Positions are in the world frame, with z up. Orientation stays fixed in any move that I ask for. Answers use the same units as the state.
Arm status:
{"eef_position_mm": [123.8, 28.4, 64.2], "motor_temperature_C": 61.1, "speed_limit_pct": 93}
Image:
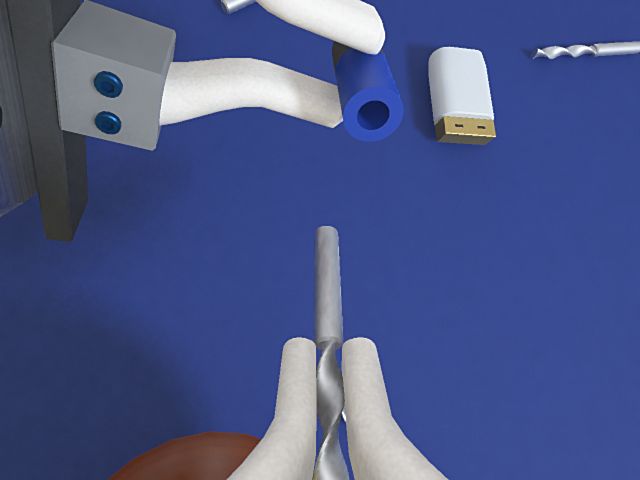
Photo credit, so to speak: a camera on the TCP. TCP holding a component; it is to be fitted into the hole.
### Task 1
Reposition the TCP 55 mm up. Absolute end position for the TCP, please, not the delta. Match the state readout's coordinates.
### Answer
[123.8, 28.4, 119.2]
